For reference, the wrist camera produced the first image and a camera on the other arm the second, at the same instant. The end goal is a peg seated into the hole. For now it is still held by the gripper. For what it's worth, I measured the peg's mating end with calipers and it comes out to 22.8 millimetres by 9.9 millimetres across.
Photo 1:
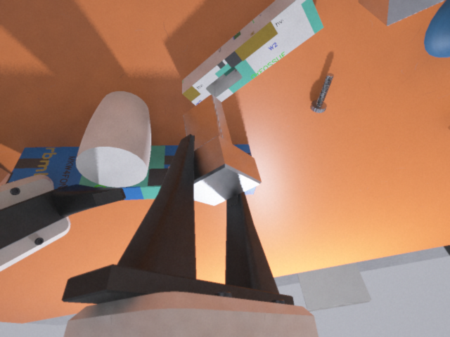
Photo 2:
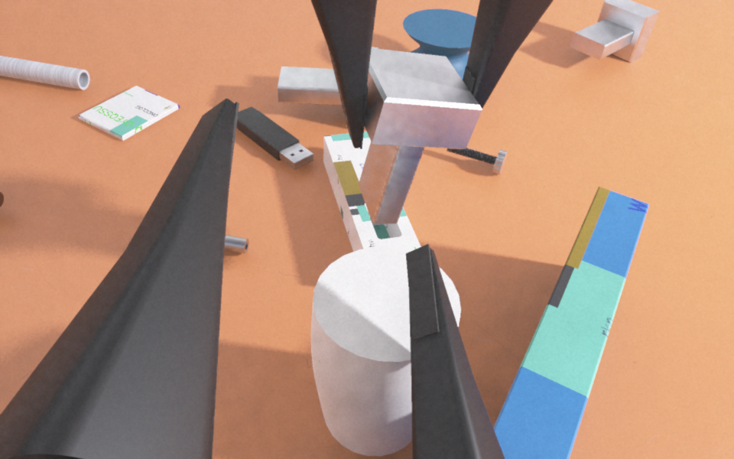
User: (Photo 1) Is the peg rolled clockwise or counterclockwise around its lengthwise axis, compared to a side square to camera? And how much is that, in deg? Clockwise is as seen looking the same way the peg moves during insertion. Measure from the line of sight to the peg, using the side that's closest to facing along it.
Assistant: 33° counterclockwise
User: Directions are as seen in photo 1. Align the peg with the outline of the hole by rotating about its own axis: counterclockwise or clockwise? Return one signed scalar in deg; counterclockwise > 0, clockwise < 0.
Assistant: 0
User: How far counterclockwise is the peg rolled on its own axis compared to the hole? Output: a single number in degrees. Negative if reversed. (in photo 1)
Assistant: 0
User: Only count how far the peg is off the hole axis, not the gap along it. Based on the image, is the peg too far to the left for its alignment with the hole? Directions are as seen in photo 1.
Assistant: Yes
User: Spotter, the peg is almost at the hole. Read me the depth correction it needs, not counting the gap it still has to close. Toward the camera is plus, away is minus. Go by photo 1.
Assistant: +1 mm
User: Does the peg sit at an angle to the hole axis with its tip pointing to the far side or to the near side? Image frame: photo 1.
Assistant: Near side
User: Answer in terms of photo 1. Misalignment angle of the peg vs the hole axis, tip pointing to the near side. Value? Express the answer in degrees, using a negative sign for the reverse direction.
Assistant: 9
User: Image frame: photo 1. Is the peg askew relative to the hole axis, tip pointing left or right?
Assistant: Left
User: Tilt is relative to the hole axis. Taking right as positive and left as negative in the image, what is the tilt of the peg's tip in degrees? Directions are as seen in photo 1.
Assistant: -5°
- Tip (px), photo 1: (201, 109)
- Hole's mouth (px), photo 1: (223, 82)
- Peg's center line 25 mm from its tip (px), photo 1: (209, 143)
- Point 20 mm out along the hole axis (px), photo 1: (227, 102)
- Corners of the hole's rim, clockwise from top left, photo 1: (204, 88), (233, 65), (243, 77), (215, 98)
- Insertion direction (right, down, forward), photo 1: [-0.11, -0.79, 0.61]
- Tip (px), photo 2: (377, 202)
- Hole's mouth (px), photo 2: (382, 218)
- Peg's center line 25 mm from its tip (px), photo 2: (395, 147)
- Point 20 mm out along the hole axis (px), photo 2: (386, 180)
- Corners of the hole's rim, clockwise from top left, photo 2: (363, 202), (387, 199), (402, 236), (378, 239)
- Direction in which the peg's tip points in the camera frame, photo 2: [-0.24, 0.73, 0.64]
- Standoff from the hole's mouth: 21 mm
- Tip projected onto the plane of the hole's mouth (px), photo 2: (373, 244)
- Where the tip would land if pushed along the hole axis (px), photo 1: (200, 87)
